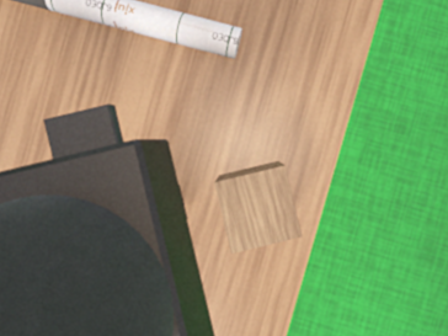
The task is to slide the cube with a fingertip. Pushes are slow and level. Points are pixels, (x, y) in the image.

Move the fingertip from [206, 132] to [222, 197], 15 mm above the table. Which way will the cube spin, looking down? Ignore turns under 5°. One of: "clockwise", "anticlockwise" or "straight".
anticlockwise
